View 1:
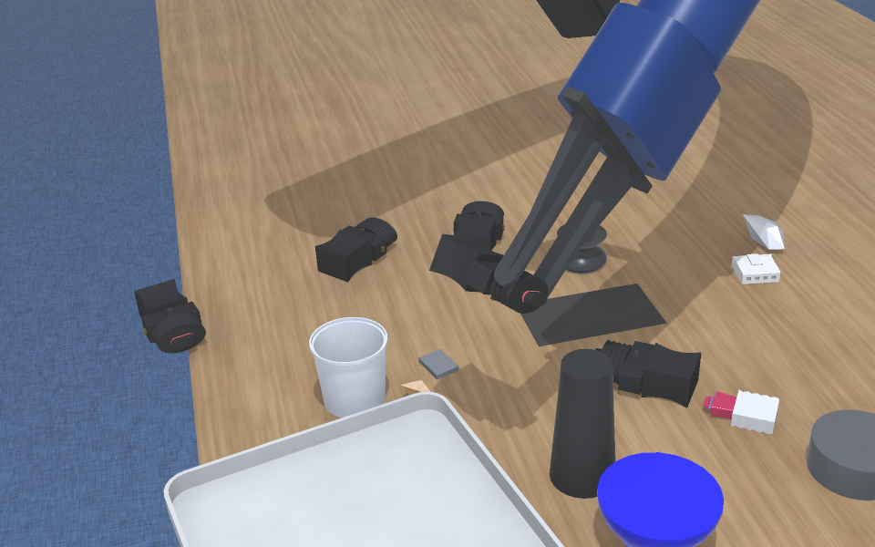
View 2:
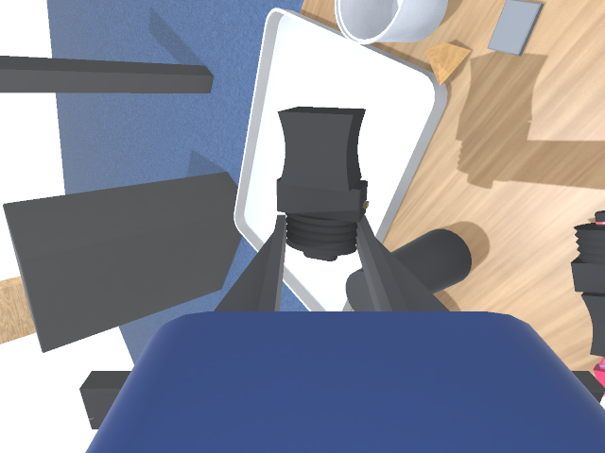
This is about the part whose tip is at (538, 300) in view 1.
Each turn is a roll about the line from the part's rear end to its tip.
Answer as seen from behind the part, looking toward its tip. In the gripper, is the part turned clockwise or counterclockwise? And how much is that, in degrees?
21 degrees clockwise
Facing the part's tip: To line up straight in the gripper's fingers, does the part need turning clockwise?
yes
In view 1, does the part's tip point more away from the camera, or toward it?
toward
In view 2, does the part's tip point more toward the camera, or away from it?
away
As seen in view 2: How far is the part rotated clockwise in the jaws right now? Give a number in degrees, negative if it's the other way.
21
